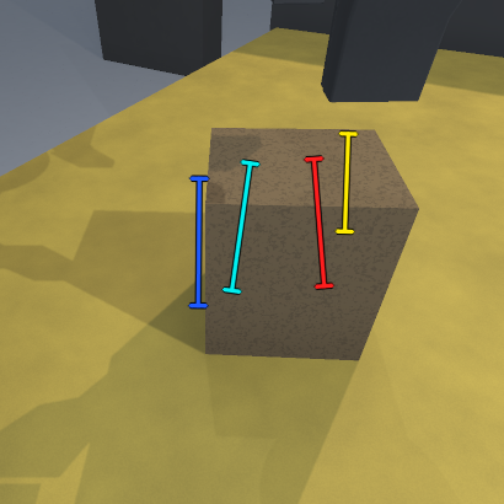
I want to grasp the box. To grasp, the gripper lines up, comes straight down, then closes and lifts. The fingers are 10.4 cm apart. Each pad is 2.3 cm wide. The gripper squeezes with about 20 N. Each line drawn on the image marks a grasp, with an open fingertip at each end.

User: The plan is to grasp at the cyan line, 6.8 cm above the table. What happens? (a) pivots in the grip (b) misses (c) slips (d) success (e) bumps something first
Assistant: d
